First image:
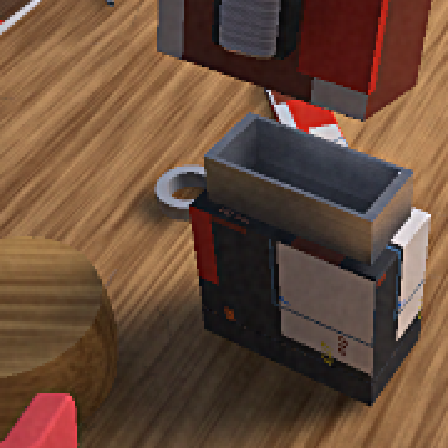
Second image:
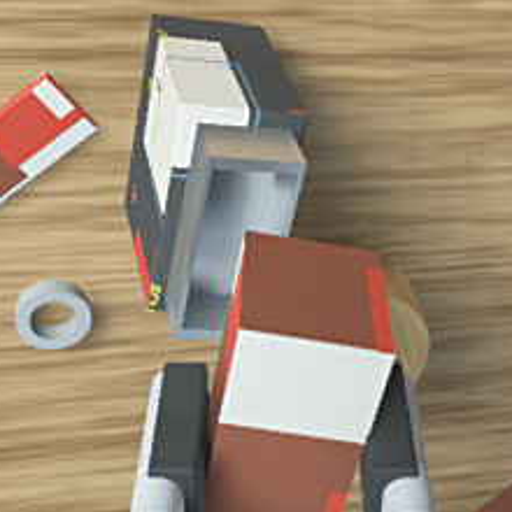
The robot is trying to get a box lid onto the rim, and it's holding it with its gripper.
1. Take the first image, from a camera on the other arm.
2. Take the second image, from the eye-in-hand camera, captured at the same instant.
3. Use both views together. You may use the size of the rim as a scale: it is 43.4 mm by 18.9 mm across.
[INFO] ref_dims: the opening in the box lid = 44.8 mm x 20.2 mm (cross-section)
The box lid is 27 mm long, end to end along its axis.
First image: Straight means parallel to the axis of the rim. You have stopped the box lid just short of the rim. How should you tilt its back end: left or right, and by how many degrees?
Left, 8°
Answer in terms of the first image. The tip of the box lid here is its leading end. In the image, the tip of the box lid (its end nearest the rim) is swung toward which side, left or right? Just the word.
left
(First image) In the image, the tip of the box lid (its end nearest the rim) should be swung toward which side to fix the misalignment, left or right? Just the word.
right
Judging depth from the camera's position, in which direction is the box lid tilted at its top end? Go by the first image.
Away from the camera's position
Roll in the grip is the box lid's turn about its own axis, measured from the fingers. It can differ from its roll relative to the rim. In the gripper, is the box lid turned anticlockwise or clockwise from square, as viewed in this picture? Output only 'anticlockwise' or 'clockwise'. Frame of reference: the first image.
clockwise
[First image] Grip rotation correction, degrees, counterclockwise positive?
+11°
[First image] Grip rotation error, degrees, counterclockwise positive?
-11°
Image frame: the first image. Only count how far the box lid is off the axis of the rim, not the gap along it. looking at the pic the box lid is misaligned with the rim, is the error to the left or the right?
to the left
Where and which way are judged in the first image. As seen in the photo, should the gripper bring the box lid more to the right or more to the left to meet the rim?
It should bring it more to the right.
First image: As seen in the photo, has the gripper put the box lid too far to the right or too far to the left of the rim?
It has put it too far to the left.
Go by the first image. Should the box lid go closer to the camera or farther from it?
Farther
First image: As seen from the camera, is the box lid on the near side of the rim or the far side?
near
